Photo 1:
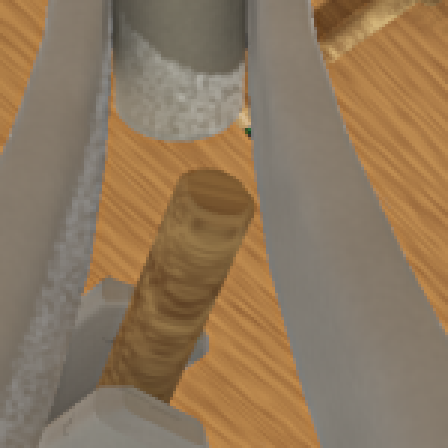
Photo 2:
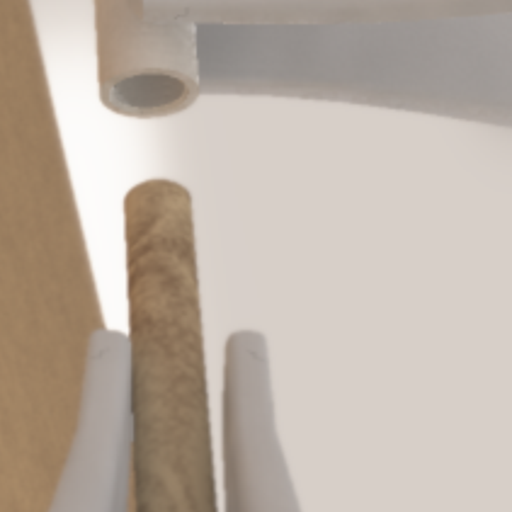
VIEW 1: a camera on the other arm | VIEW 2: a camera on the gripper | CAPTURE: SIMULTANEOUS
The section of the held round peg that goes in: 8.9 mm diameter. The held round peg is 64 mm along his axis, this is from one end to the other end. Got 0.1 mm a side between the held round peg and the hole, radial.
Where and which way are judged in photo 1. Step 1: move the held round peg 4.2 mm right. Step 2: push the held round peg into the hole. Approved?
Not yet. That move goes the wrong way. Swing the held round peg's tail end 17° right, pivoting on its tip. Move the held round peg 4.2 mm left. Then slide it straight in.
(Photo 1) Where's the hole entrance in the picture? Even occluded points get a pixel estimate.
(179, 100)
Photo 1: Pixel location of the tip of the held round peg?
(218, 191)
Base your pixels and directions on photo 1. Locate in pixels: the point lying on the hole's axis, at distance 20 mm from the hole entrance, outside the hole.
(179, 242)
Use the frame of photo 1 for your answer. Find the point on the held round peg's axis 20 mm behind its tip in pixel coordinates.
(165, 316)
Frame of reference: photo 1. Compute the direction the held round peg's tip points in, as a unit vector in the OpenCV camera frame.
[0.28, -0.81, -0.52]
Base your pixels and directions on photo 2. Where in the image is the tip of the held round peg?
(156, 196)
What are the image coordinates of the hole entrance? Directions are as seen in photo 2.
(148, 94)
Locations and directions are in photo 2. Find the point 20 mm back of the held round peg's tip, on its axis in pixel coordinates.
(165, 326)
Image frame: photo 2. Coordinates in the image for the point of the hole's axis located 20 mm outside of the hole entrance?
(157, 241)
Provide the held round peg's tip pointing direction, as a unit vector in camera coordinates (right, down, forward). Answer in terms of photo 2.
[-0.06, -0.87, 0.49]
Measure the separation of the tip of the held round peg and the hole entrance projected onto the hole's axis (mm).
12.2 mm
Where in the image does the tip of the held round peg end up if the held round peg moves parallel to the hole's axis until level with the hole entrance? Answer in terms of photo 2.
(151, 110)
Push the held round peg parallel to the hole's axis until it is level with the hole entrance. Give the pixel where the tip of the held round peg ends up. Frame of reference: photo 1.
(220, 102)
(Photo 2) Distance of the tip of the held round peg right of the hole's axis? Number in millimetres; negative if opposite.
0.2
